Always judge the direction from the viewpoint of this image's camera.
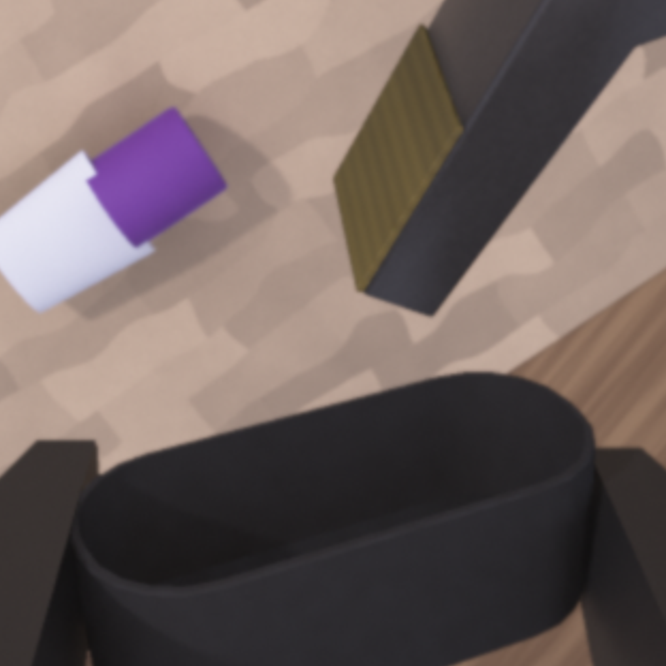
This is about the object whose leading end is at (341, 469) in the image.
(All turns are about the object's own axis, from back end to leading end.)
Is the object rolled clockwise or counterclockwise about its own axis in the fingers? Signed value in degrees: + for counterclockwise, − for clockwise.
22
